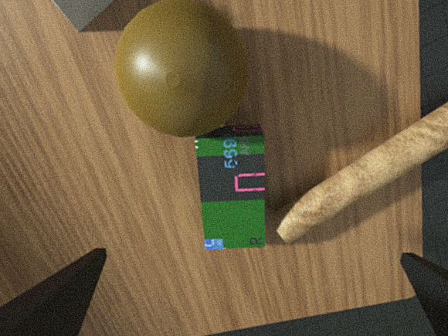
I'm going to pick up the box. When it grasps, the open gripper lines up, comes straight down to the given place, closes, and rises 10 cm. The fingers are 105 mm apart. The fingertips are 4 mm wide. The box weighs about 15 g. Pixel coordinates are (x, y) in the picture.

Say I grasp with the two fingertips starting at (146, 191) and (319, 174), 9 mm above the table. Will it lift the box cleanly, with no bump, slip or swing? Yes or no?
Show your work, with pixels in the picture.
Way in: clear.
The fingers overlap it by 15 mm from their tips.
Width at the pads: 36 mm
Once gripped, the pads press on it head-on.
Weight: about 15 g
Center of mass: (232, 187), 2 mm horizontally from the middle of where it's gripped
The pads can hold that.
Answer: Yes
